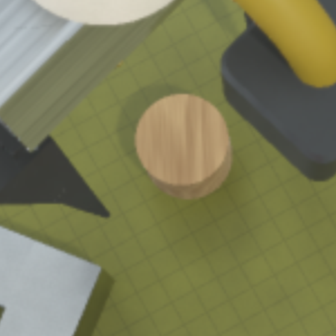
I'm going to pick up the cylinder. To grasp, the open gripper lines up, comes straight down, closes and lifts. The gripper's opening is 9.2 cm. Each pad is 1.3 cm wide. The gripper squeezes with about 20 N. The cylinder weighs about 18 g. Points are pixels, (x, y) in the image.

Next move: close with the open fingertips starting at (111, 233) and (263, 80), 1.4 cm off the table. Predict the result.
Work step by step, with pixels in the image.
Way in: clear.
The fingers overlap it by 1.1 cm from their tips.
Width at the pads: 3.8 cm
Once gripped, the pads press on it head-on.
Weight: about 18 g
Center of mass: (185, 147), 0.4 cm horizontally from the middle of where it's gripped
The pads can hold that.
Answer: It's held firmly, and lifts cleanly.
